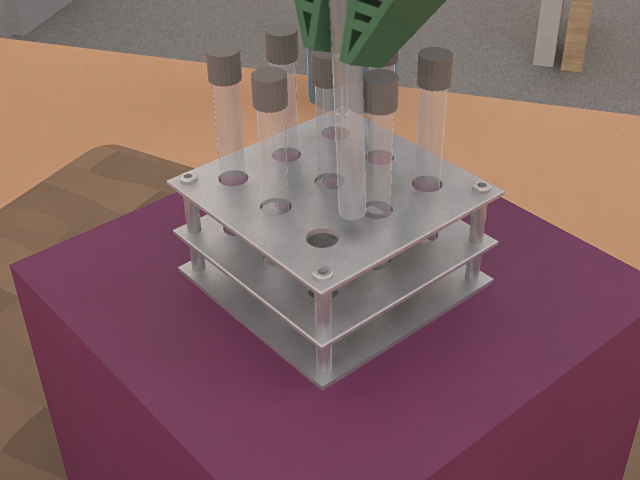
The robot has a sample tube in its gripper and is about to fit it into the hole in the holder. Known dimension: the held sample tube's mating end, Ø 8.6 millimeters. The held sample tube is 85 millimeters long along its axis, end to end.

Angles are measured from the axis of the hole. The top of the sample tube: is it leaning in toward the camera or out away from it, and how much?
Out away from the camera, 6.1 degrees
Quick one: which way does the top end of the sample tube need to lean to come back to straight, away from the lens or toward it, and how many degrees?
Toward the lens, 6.1°
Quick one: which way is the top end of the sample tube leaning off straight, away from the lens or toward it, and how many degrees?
Away from the lens, 6.1°
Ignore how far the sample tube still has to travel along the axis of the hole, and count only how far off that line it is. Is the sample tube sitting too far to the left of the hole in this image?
No
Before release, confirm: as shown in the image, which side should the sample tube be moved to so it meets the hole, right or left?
Left
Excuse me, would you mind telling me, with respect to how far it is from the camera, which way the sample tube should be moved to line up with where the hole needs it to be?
Nearer the camera
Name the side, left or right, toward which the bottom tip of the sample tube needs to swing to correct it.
left
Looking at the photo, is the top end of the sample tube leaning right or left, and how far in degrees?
Left, 2.2°
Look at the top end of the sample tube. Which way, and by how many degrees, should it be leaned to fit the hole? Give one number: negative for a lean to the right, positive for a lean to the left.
-2.2°
